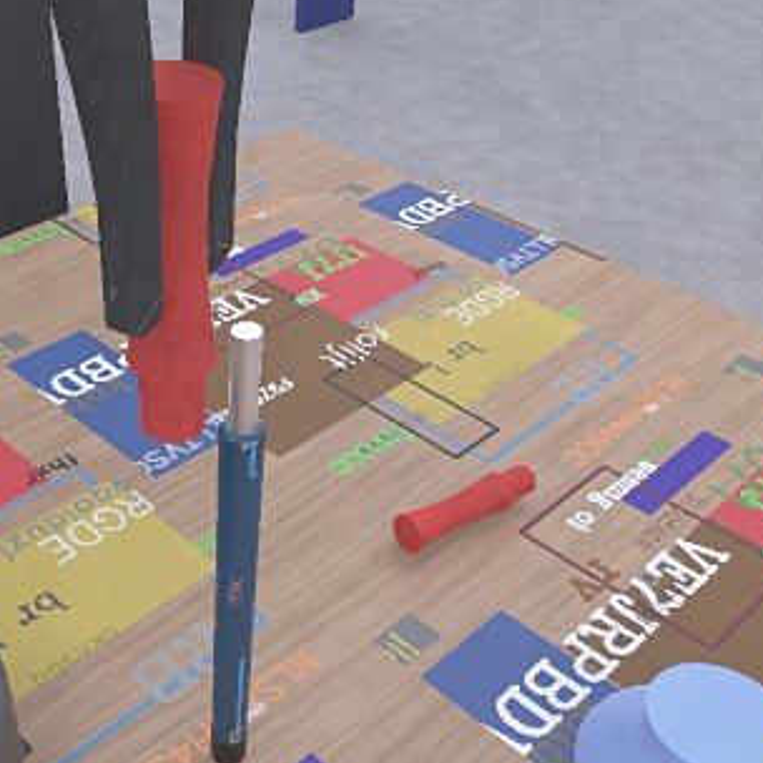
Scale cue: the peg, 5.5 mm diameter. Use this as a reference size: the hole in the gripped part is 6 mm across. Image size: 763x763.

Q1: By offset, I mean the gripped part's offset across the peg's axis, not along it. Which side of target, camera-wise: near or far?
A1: Near.

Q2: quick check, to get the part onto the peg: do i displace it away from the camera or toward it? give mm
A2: away from the camera, 26.5 mm

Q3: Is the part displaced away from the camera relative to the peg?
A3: No

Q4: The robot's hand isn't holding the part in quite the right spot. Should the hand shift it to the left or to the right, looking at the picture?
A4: It should shift it to the right.

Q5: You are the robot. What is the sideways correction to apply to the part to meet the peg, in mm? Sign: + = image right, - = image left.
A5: +11.6 mm

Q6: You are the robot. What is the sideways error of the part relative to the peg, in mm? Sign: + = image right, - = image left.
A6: -11.6 mm
